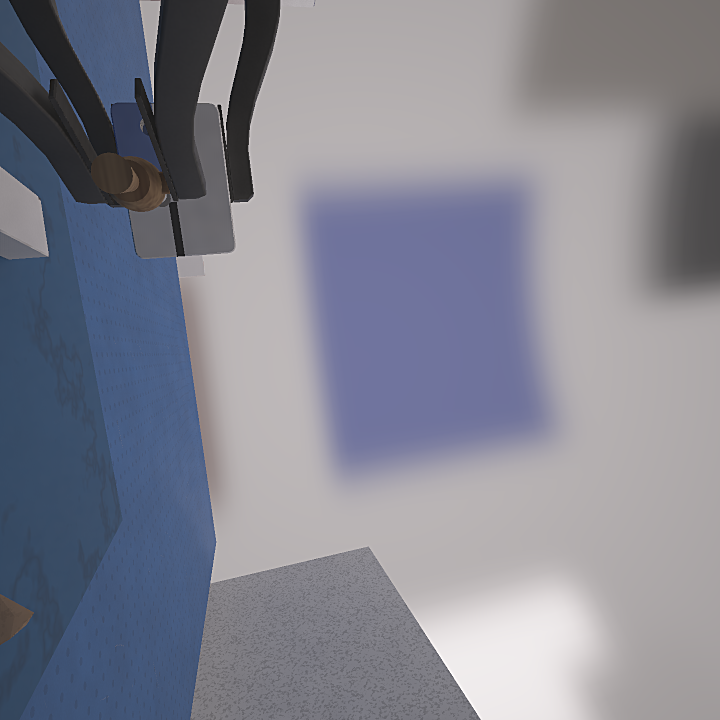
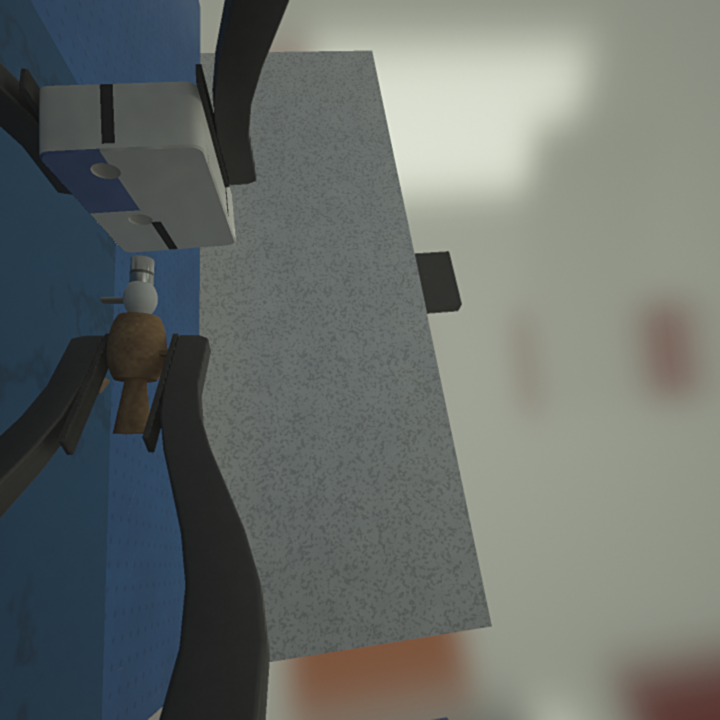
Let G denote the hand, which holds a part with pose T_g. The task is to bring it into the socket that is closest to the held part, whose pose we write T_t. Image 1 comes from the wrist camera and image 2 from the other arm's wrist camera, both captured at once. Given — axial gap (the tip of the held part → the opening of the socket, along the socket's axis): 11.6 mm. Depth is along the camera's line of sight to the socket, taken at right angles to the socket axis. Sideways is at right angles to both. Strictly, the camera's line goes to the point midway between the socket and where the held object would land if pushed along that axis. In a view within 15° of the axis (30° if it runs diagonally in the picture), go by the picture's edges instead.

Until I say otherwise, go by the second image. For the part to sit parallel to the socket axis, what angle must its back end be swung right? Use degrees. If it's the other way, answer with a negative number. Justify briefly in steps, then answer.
Tip at (142, 259)
30 mm back along its center line: (136, 370)
If it were straight, that would be at (148, 370)
The difference has a component of 12.0 px left
At about 4.33 px/mm, that's 12.0 / 4.33 = 2.8 mm
Its back end leans asin(2.8 / 30) = 5° that way, so its tip points right
Final answer: 5
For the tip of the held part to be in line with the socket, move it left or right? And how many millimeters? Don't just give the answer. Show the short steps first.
Tip at (142, 259), socket at (140, 219)
Gap along the axis ≈ 11.6 mm
Pushed straight in, it lands at (140, 219)
Its miss has a component of 0.1 px right
Scale that way ≈ 4.08 px/mm
Offset = 0.1 / 4.08 = 0.0 mm
Final answer: 0.0 mm
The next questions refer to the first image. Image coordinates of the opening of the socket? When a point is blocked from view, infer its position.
(161, 197)
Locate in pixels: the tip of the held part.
(157, 193)
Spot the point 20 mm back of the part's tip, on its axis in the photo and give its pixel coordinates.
(141, 186)
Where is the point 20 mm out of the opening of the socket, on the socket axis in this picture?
(153, 190)
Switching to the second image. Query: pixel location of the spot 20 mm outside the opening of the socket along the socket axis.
(144, 289)
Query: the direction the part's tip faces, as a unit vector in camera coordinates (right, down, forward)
[-0.03, -0.98, 0.19]
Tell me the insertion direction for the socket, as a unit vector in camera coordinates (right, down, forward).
[-0.13, -0.97, 0.18]
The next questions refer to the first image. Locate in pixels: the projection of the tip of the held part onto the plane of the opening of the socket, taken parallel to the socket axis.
(161, 197)
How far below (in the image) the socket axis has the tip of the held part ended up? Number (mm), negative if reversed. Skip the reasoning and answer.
0.0
